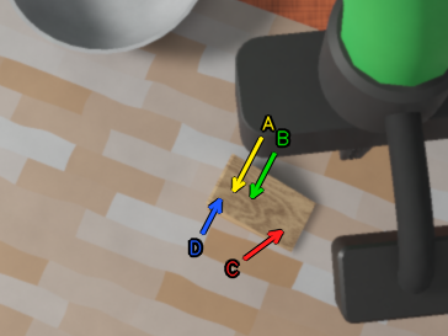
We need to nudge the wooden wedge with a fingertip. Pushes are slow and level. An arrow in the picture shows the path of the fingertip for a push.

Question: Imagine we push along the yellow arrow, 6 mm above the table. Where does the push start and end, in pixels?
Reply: From (261, 138) to (234, 189)

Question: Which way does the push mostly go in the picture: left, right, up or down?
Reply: down

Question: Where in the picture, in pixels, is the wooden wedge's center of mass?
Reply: (250, 199)

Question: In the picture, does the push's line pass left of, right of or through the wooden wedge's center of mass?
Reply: Left of it

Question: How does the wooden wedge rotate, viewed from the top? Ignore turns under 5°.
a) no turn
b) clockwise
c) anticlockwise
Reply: c
